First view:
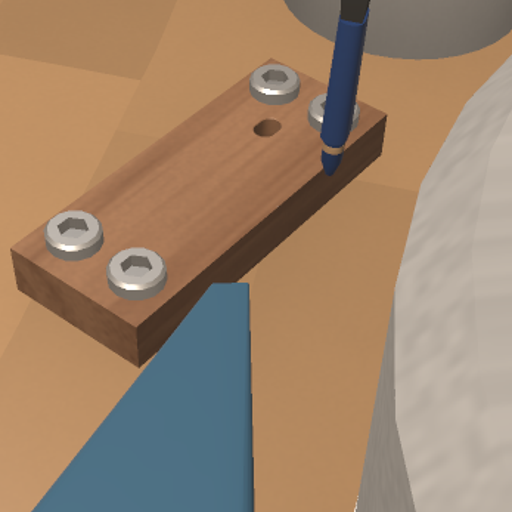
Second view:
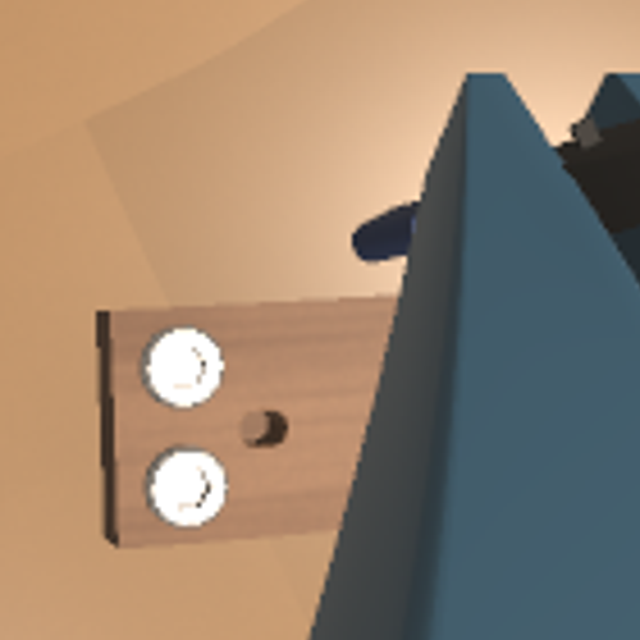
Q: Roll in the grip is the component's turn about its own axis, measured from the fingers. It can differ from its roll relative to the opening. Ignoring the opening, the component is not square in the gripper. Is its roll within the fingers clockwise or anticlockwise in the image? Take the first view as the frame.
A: Anticlockwise

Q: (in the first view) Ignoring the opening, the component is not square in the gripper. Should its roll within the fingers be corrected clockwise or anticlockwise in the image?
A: Clockwise

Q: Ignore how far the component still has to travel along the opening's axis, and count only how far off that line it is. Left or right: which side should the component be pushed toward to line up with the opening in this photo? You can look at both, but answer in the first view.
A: left

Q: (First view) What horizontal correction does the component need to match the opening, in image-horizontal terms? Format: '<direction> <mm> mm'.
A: left 7.9 mm

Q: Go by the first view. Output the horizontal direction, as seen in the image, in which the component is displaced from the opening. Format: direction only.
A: right

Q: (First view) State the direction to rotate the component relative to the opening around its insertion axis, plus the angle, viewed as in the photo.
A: clockwise, 24°

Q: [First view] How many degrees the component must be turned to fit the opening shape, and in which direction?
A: 24° clockwise

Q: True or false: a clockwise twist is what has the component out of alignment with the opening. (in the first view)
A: False

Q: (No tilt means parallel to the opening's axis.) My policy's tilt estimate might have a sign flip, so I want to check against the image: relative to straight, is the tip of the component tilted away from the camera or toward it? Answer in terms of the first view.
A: The tip is tilted toward the camera.

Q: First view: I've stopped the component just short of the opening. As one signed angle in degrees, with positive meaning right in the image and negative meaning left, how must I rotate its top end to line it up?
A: -3°

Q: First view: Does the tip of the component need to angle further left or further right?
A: Further right

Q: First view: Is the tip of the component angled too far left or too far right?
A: Too far left

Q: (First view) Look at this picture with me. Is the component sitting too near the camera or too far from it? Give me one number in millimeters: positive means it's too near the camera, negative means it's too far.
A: +14.5 mm

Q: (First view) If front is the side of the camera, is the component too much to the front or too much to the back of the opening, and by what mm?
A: Too much to the front, 14.5 mm.
